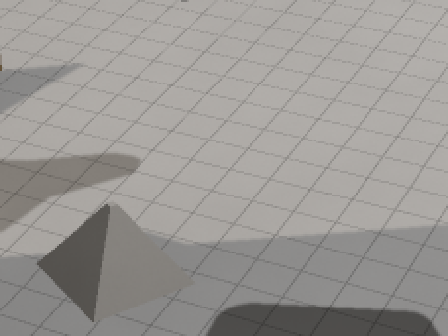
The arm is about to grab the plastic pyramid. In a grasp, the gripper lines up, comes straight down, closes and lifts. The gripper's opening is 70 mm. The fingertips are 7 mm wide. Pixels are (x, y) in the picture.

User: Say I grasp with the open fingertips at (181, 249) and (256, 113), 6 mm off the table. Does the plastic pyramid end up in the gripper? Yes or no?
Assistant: No
